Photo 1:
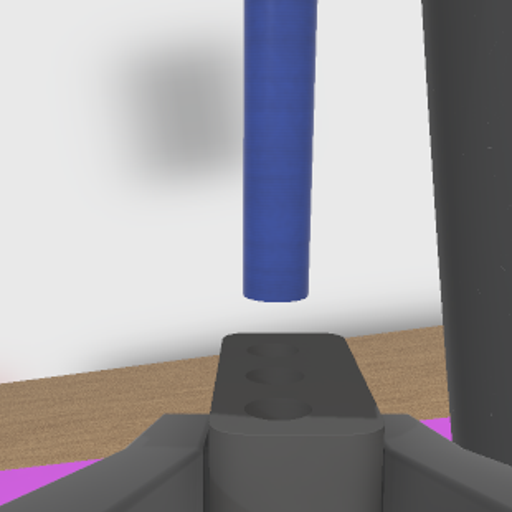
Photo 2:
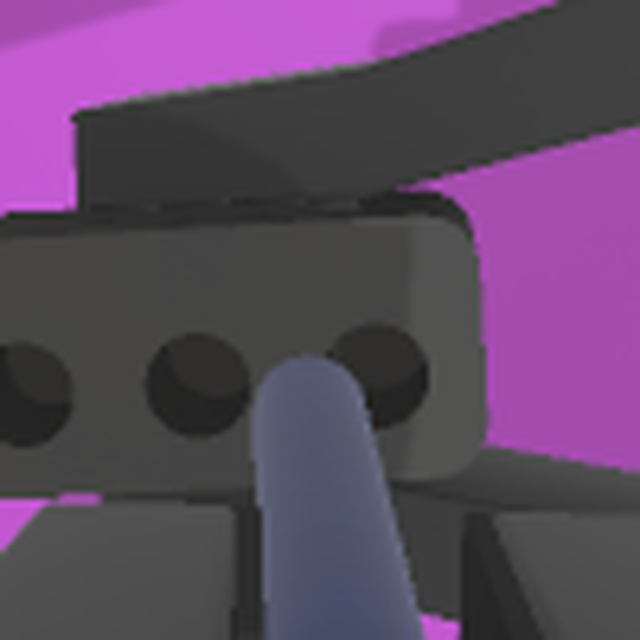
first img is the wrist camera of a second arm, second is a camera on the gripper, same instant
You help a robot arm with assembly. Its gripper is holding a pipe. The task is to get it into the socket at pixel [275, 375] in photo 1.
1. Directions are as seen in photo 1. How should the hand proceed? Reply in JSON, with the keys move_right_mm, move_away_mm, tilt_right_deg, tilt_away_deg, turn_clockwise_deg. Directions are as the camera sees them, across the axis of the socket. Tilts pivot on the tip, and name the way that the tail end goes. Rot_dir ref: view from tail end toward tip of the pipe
{"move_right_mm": 0.0, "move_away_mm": 8.3, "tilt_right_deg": 0, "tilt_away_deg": 3, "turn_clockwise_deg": 0}
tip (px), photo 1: (275, 294)
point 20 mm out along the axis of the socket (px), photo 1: (276, 216)
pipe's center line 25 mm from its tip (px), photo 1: (279, 53)
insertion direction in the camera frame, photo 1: [0.00, 0.96, 0.28]
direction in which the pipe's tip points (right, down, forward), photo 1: [-0.01, 0.94, 0.33]
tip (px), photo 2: (309, 410)
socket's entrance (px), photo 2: (198, 386)
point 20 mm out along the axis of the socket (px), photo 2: (175, 433)
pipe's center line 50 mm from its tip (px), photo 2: (329, 564)
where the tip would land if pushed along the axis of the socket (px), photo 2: (315, 383)
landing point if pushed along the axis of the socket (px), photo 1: (274, 396)
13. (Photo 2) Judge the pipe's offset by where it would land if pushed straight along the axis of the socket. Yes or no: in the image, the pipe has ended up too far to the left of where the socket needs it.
No
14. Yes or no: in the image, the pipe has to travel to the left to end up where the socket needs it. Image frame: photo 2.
Yes
